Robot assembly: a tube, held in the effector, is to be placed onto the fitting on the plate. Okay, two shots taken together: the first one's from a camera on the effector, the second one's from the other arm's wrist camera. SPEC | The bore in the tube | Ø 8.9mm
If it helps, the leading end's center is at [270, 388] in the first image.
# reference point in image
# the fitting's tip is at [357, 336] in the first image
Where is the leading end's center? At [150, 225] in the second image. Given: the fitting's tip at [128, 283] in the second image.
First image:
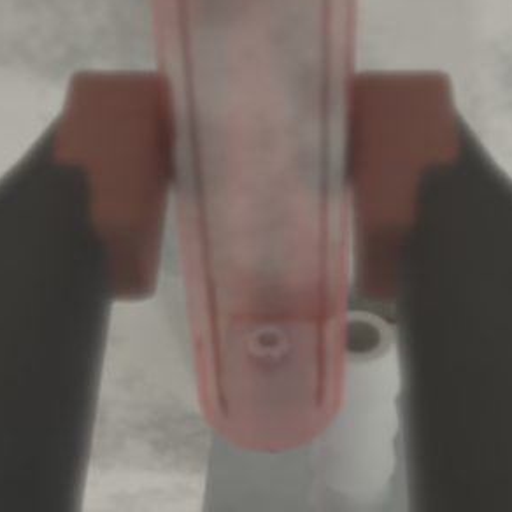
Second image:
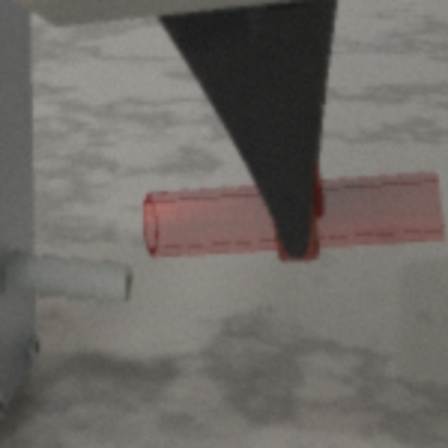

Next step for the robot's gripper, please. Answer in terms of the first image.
Swing the tube's back end 9° away from the camera, pivoting on its leading end. Move the tube 7.6 mm right and 8.8 mm away from the camera. Then push it straight on.

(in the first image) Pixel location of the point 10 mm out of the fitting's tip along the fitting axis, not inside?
[361, 253]

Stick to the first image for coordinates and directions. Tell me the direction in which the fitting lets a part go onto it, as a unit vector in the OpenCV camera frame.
[-0.01, 0.85, 0.53]

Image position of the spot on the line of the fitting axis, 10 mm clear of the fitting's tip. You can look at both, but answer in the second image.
[181, 288]

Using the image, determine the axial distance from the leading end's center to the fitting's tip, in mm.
2.6 mm

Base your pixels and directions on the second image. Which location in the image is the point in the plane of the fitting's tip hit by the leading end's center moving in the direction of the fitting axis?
[136, 224]

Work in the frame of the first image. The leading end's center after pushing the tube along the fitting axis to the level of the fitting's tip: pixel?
[271, 409]
